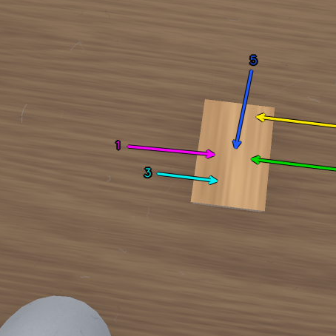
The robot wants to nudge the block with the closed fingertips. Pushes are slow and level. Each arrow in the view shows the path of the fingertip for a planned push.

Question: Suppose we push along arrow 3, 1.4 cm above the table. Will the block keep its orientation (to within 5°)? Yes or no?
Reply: No
